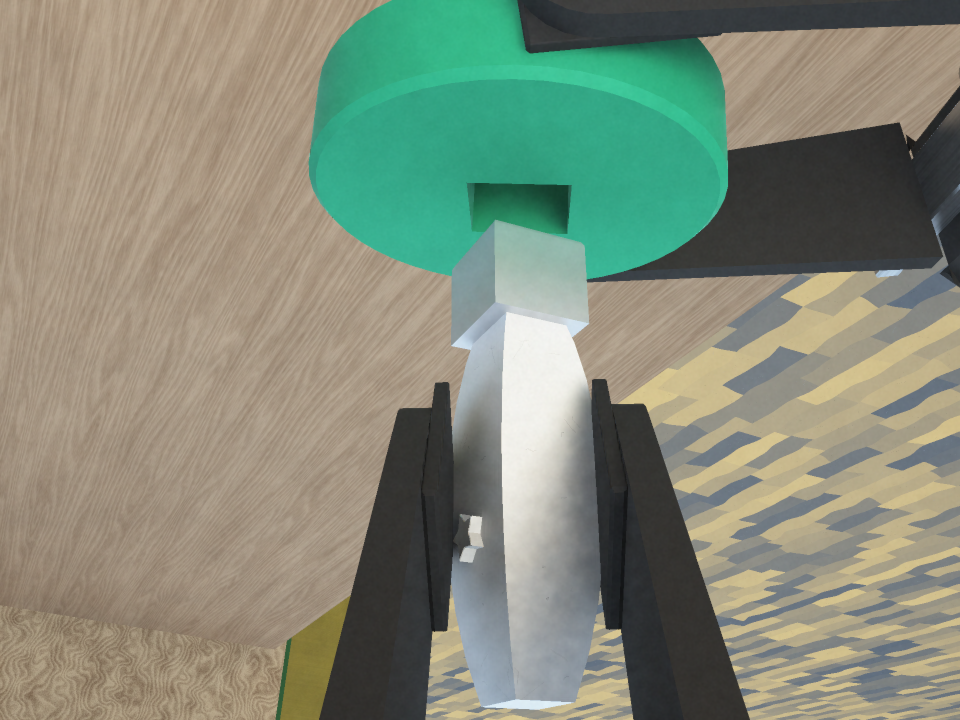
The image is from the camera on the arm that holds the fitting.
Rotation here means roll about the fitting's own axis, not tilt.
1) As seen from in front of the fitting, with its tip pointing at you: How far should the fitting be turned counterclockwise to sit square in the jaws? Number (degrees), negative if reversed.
-28
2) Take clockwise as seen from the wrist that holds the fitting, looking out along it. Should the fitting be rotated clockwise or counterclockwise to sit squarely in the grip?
counterclockwise
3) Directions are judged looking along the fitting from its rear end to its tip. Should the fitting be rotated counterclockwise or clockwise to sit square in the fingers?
counterclockwise
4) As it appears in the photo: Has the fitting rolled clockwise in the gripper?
yes
